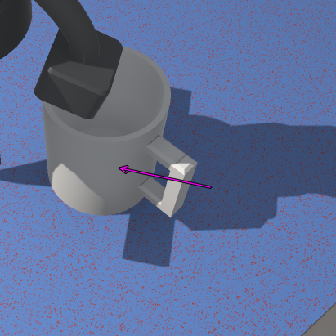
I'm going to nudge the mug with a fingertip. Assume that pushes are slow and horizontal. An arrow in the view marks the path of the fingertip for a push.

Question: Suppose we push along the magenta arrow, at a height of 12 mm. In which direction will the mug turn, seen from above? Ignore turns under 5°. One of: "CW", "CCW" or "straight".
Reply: straight
